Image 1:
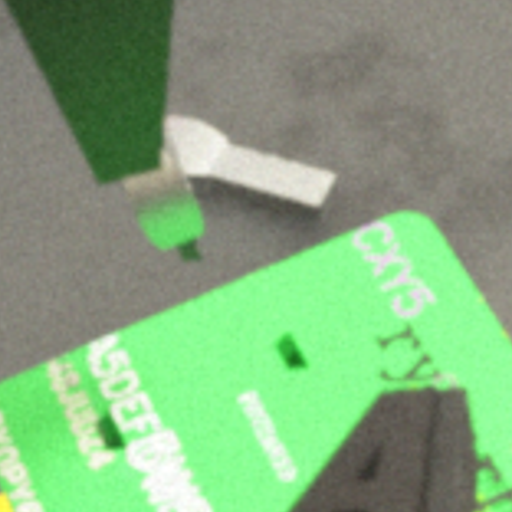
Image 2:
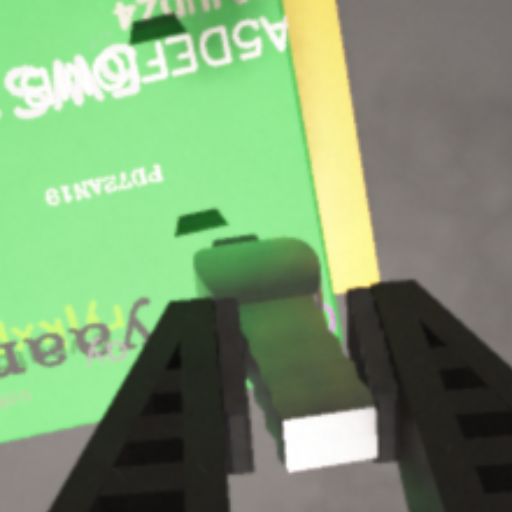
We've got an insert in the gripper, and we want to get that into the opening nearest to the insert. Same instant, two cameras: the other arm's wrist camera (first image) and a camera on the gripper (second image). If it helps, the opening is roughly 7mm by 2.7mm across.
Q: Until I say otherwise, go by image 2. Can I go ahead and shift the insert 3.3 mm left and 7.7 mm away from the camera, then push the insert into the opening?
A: Not yet. Swing the insert's back end 5° left and 5° away from the camera, pivoting on its tip. Twist it 7° counterclockwise, as seen from its back end. Then make that move, and push it straight in.
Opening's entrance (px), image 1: [290, 353]
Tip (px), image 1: [188, 246]
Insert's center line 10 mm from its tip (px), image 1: [161, 190]
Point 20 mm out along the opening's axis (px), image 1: [264, 259]
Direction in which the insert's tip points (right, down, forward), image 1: [0.14, 0.59, 0.80]
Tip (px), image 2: [235, 246]
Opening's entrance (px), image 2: [199, 221]
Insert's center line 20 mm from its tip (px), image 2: [273, 323]
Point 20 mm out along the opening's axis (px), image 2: [215, 298]
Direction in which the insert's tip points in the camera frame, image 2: [-0.11, -0.39, 0.92]
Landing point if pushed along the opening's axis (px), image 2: [213, 159]
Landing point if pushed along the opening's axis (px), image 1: [226, 358]
